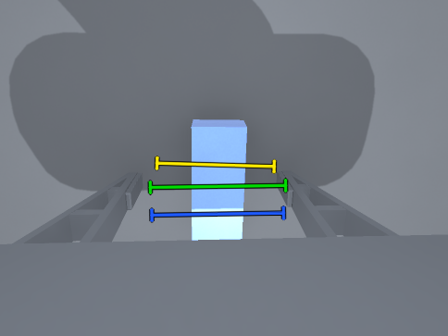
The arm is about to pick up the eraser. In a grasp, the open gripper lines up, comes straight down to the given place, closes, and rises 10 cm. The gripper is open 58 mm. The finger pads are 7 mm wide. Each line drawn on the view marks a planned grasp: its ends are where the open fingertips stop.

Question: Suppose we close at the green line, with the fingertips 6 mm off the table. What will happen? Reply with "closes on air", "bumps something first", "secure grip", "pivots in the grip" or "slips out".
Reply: secure grip
